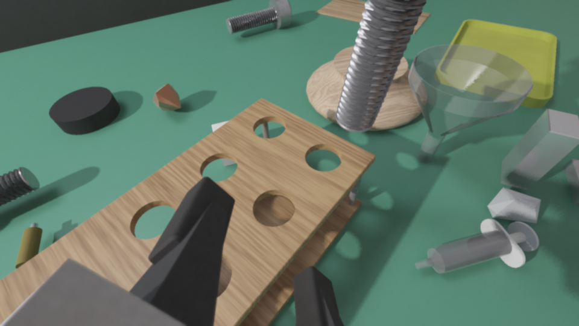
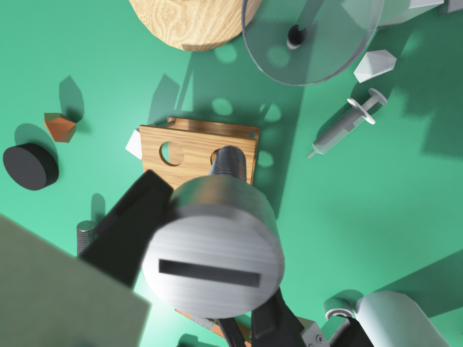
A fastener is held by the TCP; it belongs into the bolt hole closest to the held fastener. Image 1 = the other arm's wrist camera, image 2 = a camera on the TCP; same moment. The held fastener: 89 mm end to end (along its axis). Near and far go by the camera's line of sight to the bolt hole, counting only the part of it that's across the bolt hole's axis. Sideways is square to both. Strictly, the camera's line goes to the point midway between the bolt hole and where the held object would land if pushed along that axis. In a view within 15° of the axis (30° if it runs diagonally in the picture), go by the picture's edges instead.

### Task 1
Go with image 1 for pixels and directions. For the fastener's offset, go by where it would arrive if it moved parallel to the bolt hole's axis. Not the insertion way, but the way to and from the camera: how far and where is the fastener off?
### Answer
5.4 mm too far from the camera

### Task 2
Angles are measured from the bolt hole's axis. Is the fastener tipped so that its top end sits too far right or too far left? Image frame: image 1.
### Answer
right

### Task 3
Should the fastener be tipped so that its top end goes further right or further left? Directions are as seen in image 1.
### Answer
left

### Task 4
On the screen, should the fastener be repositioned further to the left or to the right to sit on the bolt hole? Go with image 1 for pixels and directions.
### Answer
It should be repositioned further to the left.

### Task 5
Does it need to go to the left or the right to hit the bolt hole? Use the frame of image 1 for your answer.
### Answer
left

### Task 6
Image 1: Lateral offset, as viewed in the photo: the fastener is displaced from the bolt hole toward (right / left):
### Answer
Right

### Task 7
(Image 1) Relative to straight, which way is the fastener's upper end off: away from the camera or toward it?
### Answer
Its upper end is off toward the camera.

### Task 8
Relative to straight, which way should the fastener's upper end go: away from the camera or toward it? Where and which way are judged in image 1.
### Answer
Its upper end should go away from the camera.
